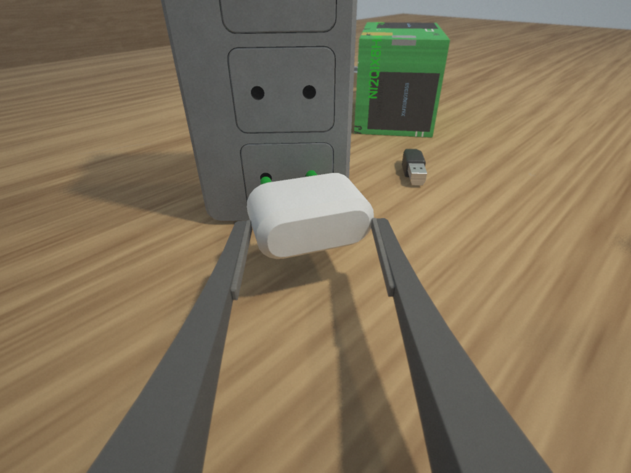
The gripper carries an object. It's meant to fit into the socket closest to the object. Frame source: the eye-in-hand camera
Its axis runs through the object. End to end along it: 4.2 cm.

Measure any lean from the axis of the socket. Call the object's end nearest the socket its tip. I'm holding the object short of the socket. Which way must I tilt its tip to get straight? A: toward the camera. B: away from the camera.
A

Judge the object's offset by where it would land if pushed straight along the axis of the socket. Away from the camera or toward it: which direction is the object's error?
Toward the camera.

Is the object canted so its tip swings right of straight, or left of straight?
Left

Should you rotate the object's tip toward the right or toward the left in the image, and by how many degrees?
Toward the right, 16°
